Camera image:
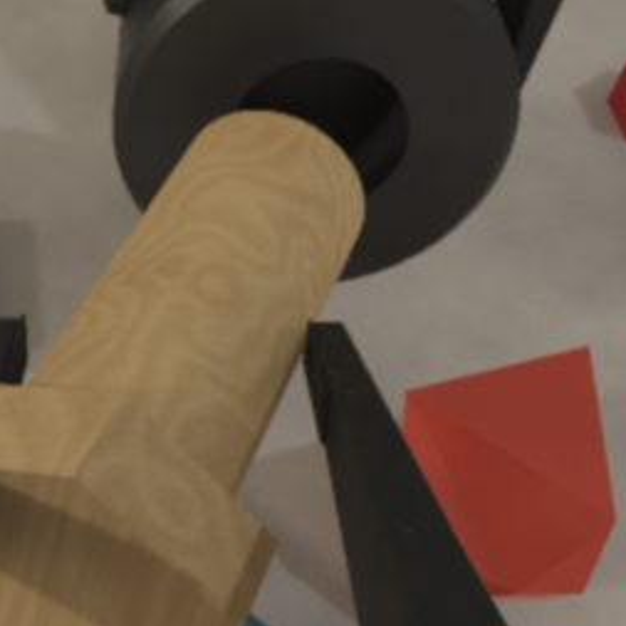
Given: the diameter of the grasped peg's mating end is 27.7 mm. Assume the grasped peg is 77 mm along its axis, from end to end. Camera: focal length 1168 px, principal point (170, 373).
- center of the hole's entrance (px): (318, 138)
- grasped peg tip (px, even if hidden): (276, 186)
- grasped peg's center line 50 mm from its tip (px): (144, 419)
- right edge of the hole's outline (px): (409, 125)
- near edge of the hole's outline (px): (310, 58)
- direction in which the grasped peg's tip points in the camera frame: [0.38, -0.66, 0.65]
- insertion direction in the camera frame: [0.01, -0.71, 0.71]
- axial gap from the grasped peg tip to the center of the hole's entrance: 13.7 mm
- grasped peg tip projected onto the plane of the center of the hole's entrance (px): (271, 134)
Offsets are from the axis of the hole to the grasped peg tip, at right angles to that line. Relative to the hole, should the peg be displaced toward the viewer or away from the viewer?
Away from the viewer
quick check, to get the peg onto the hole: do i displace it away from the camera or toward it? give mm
away from the camera, 1.9 mm
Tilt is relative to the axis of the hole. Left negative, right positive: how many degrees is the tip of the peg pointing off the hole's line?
21°
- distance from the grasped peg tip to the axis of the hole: 7.4 mm
